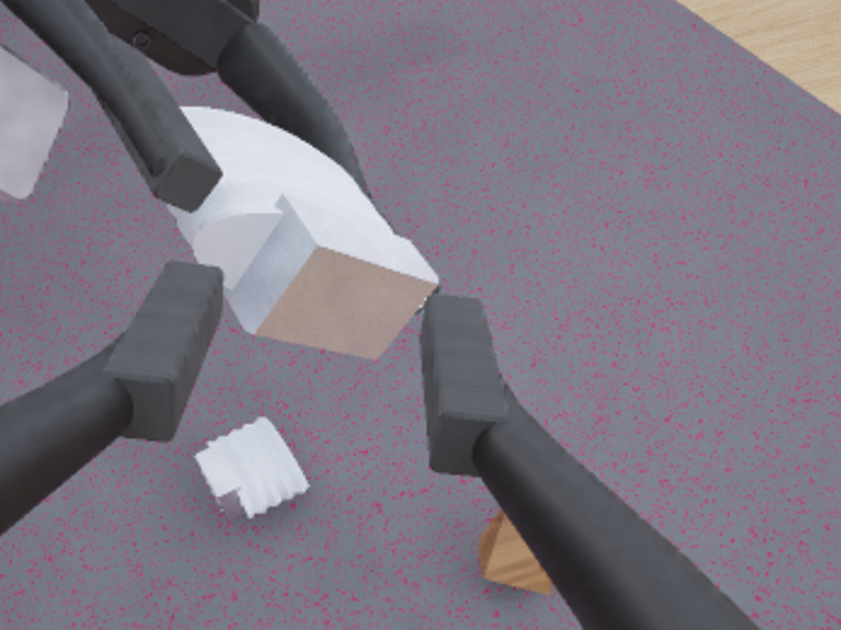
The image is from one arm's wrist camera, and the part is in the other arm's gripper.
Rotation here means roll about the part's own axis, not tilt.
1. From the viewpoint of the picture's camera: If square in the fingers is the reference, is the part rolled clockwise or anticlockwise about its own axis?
Anticlockwise
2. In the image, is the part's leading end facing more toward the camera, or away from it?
Toward
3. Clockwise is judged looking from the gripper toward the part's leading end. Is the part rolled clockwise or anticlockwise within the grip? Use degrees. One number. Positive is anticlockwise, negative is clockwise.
-7
